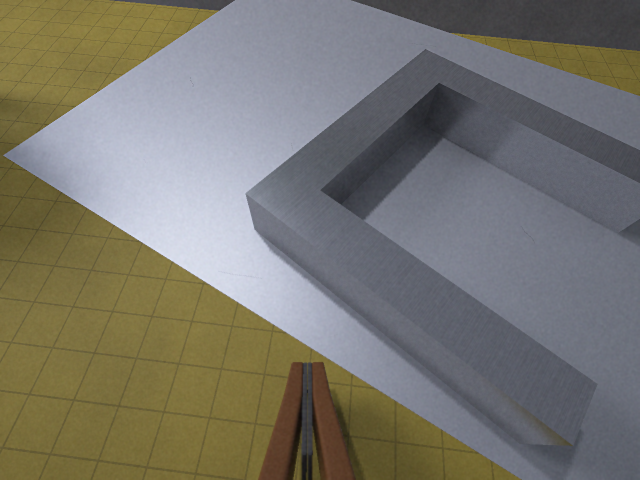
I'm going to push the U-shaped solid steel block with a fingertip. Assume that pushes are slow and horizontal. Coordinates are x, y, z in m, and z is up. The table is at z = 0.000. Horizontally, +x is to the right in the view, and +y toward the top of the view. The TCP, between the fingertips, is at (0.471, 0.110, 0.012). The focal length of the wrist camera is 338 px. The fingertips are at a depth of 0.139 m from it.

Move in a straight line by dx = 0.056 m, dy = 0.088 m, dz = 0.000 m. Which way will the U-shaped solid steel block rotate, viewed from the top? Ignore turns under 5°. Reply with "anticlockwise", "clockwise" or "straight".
straight

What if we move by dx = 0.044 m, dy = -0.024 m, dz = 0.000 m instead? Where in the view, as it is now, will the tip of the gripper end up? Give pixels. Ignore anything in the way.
(423, 445)

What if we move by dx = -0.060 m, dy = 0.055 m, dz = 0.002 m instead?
(184, 254)

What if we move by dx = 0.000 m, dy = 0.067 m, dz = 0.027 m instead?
(310, 206)

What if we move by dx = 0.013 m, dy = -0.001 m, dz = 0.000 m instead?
(338, 380)

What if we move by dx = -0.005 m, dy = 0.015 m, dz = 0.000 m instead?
(297, 340)
